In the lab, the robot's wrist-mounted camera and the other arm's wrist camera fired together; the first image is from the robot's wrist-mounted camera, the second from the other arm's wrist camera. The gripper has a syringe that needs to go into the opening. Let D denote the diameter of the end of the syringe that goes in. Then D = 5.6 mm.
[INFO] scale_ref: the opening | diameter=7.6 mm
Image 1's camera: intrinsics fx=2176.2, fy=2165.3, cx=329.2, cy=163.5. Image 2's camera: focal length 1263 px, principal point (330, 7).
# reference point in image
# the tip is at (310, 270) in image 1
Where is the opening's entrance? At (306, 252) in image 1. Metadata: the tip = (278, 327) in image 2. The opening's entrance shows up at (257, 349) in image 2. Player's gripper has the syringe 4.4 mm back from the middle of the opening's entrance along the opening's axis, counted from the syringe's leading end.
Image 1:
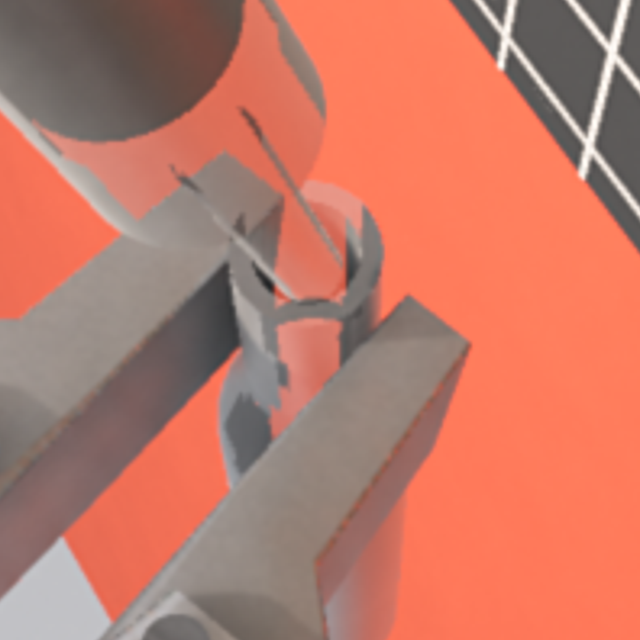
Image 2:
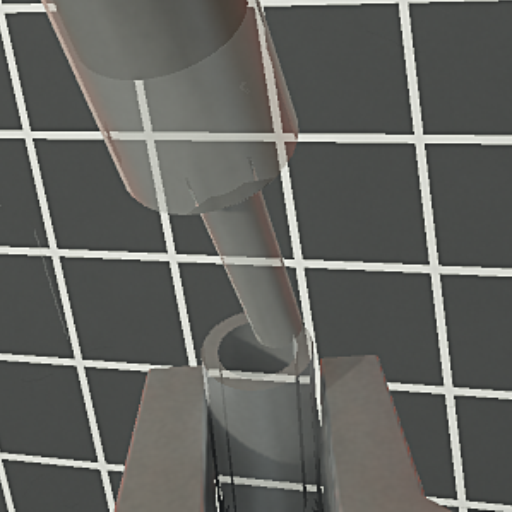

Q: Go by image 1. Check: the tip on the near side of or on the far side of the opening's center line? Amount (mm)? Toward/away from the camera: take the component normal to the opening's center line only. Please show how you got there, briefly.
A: Image 1: tip at (310, 270), opening at (306, 252)
Image 2: tip at (278, 327), opening at (257, 349)
Let g be the gap along the axis, d the offset away from image 1's camera, and s the offset to the right in image 1
s ≈ 0.2 mm
In image 1 it looks -1.3 mm out along the axis: 0.36 g + 0.93 d = -1.3
In image 2 it looks 1.7 mm out along the axis: 0.73 g + 0.52 d + 0.45 s = 1.7
Solving: g = 4.4 mm, d = -3.1 mm
Answer: Near side, 3.1 mm
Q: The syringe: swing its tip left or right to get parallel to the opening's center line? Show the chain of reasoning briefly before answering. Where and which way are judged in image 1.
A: Tip at (310, 270)
30 mm back along its center line: (165, 83)
If it were straight, that would be at (299, 76)
The difference has a component of 134.8 px left
At about 18.67 px/mm, that's 134.8 / 18.67 = 7.2 mm
Its back end leans asin(7.2 / 30) = 14° that way, so its tip points right
Answer: Left
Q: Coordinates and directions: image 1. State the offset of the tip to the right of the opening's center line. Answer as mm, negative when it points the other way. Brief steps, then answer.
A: Tip at (310, 270), opening at (306, 252)
Gap along the axis ≈ 4.4 mm
Pushed straight in, it lands at (311, 293)
Its miss has a component of 3.0 px right
Scale that way ≈ 14.66 px/mm
Offset = 3.0 / 14.66 = 0.2 mm
Answer: +0.2
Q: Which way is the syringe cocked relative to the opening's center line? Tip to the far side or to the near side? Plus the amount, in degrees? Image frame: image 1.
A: Near side, 1°
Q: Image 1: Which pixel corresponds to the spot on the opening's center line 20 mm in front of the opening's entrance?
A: (299, 134)
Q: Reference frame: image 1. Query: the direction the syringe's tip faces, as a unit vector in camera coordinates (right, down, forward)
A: [0.25, 0.38, 0.89]
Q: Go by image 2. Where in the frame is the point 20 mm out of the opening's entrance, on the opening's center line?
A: (242, 179)
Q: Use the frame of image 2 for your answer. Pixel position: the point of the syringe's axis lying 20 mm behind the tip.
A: (222, 179)
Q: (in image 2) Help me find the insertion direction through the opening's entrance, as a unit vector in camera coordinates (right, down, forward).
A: [0.04, 0.88, 0.48]
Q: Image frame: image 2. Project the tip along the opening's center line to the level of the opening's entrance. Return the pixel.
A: (281, 362)
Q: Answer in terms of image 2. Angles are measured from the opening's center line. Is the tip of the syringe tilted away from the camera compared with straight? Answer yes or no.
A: yes
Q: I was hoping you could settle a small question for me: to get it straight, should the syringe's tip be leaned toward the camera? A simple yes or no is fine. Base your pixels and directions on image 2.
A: Yes
